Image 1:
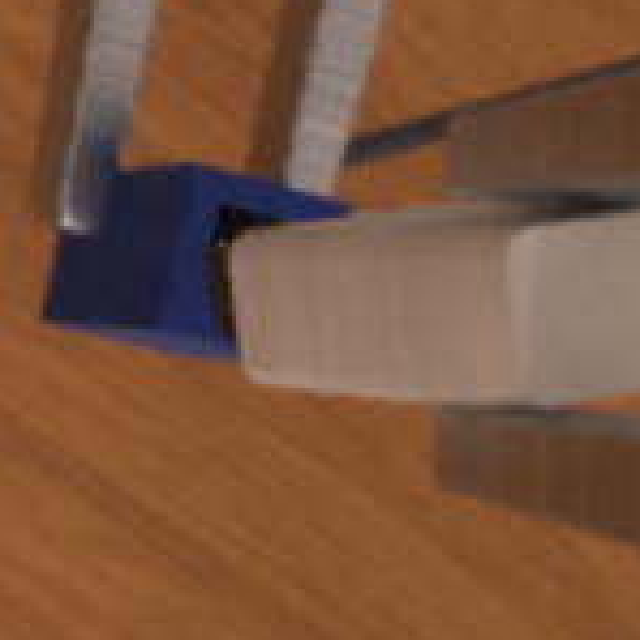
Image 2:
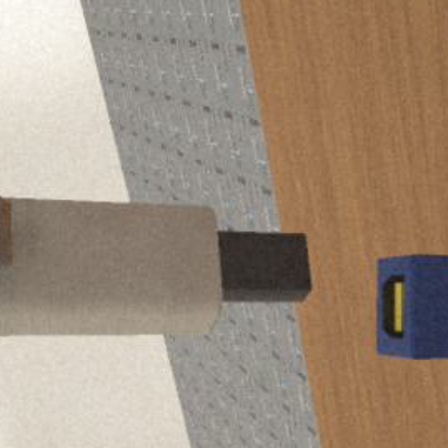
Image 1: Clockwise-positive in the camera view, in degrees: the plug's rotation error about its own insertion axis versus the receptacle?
-21°

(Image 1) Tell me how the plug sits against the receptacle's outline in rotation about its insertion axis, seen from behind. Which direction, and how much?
Counterclockwise, 21 degrees

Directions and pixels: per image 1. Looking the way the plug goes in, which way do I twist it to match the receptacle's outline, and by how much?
Clockwise, 21°

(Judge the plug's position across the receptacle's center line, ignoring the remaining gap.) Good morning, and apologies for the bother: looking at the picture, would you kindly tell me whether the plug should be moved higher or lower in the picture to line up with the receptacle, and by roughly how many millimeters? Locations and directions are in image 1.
Higher, by 1.9 mm

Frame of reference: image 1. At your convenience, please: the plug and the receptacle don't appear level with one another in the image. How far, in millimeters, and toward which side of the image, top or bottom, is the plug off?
Toward the bottom, 1.9 mm

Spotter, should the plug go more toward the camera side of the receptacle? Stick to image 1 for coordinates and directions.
No

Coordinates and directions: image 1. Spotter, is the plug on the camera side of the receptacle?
Yes

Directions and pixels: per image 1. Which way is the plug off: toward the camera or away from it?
Toward the camera, 5.0 mm.
